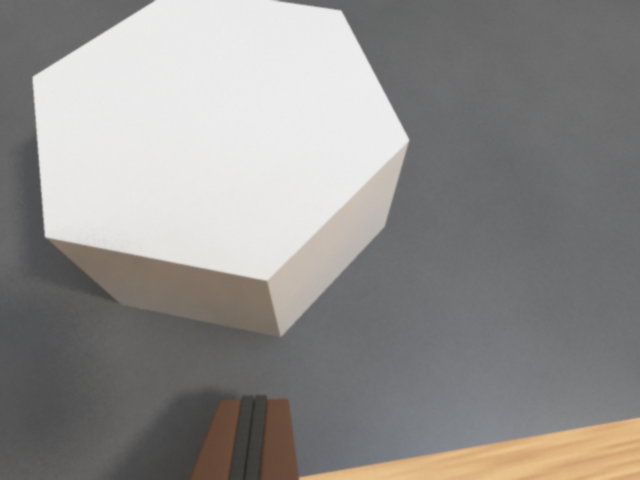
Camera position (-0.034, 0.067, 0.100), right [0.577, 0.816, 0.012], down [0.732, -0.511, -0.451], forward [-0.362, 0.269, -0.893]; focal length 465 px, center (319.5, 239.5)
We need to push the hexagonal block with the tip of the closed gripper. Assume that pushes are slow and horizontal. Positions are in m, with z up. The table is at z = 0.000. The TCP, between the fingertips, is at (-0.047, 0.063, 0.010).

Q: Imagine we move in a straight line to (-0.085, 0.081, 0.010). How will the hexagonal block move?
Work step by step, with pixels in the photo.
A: The push goes from (257, 423) to (237, 223).
In the photo, it goes mostly up.
The center of mass is at (228, 160). Projected to the push's height, it's at (233, 176).
The push's line passes through the center of mass.
Pushing up, through the center of mass, slides it with almost no turn.
Answer: It slides along with almost no turn.
